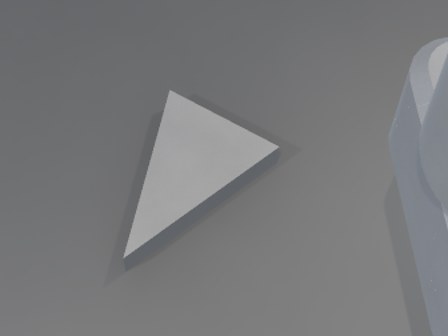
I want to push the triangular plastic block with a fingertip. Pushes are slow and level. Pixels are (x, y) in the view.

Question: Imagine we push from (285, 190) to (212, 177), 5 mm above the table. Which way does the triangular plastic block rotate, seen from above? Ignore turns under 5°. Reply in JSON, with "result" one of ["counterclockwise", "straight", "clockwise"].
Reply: {"result": "counterclockwise"}
